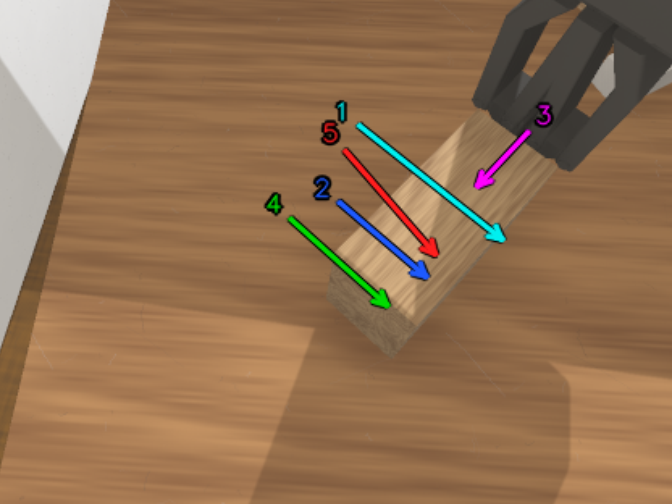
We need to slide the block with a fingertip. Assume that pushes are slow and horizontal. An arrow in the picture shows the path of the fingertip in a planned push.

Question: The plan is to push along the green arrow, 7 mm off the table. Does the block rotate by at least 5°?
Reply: Yes.
